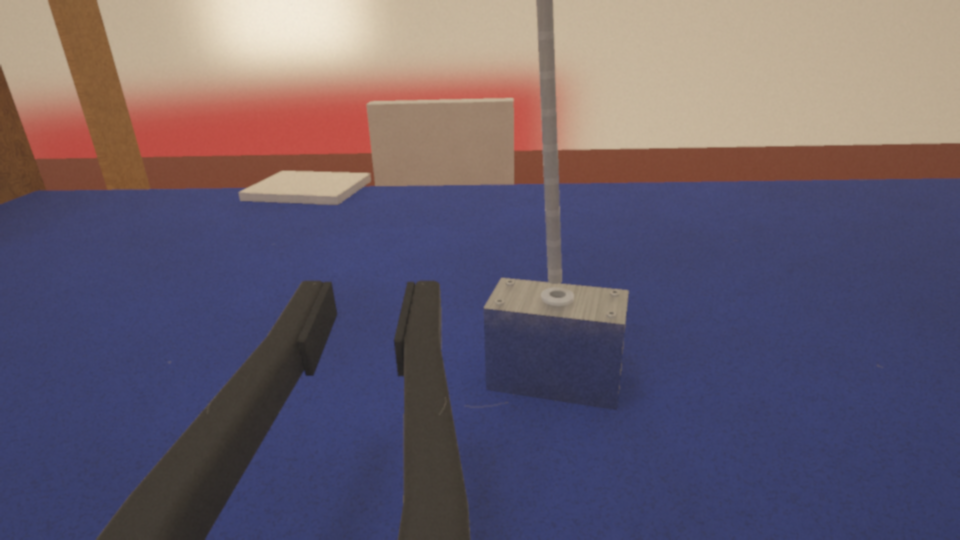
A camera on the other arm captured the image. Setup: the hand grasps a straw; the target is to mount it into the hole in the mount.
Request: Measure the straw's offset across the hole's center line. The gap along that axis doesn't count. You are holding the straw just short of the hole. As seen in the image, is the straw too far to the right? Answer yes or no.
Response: No
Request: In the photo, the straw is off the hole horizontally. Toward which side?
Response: The left side
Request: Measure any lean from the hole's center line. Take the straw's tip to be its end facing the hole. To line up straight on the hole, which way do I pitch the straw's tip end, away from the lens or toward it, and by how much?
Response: Toward the lens, 2°
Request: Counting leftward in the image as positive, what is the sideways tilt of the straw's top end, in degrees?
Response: 3°
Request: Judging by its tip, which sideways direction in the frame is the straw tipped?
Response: Right
